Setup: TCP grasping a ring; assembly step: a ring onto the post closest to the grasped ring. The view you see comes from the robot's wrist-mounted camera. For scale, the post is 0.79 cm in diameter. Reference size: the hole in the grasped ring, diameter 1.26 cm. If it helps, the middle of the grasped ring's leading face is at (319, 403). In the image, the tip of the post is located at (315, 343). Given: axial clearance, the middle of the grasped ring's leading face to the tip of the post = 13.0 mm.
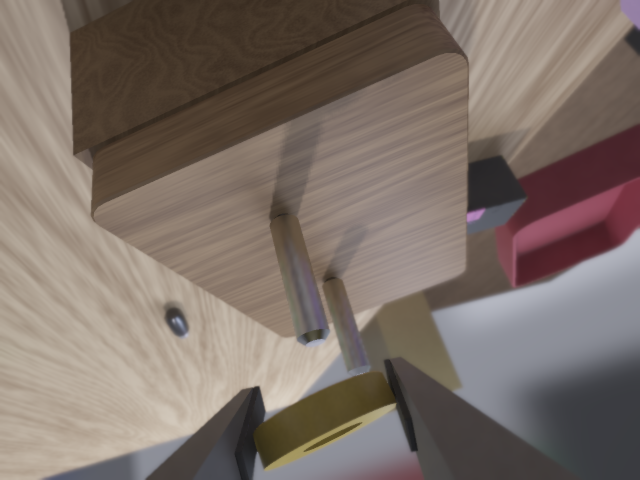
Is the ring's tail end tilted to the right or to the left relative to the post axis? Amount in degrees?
8.9 degrees right

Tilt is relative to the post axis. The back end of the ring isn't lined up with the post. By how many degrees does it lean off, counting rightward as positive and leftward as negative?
+8.9°

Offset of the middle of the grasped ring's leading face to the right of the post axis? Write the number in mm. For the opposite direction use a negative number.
-2.3

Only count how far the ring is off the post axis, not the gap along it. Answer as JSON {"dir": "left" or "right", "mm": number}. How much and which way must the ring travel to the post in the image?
{"dir": "right", "mm": 2.3}

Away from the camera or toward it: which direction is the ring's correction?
Away from the camera.

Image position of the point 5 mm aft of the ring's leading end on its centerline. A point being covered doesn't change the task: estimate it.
(329, 428)

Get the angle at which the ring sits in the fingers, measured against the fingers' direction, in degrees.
53.7

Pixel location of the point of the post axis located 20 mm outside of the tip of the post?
(340, 438)

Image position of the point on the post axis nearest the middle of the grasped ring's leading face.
(331, 402)

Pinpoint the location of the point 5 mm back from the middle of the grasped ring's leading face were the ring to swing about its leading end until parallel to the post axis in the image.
(326, 430)

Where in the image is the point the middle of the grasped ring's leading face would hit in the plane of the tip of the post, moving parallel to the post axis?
(304, 342)
